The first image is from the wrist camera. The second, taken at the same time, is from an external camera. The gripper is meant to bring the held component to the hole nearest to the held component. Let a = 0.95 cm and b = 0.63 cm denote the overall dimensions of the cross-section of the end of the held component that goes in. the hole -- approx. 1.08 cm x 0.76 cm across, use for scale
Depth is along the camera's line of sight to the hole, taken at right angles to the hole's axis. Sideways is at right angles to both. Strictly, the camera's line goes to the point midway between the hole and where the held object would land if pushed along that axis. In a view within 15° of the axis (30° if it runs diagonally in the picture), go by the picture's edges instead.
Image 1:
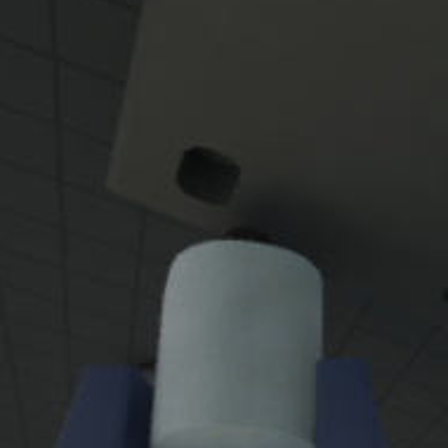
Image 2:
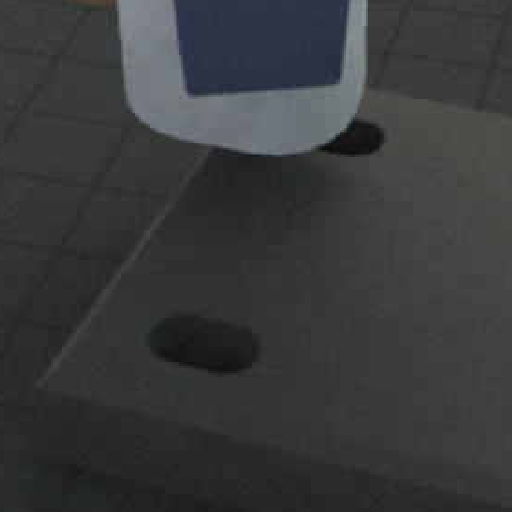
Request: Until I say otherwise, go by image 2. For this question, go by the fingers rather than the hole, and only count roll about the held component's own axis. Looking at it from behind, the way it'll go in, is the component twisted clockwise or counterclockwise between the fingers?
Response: clockwise
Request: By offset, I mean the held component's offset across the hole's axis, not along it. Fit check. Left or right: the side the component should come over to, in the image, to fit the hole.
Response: Right
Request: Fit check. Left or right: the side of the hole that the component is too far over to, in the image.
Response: Left
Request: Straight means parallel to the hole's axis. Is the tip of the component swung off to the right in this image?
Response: Yes.
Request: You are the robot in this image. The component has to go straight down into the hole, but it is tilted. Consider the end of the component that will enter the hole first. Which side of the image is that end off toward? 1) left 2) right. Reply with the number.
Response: 2
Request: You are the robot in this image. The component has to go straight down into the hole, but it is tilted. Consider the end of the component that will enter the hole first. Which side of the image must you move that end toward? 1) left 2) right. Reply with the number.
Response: 1
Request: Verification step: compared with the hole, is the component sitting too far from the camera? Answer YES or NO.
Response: NO
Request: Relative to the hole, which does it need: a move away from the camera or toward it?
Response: away
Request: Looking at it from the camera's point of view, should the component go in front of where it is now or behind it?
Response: behind
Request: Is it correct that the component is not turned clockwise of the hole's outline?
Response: Yes
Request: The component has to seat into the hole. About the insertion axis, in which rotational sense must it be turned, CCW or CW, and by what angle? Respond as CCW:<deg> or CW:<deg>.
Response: CW:3.1
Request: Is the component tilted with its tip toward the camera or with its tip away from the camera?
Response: It's tilted 12.2° with its tip away from the camera.
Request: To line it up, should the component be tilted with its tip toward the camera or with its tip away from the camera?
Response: Tilt it 12.2° with its tip toward the camera.
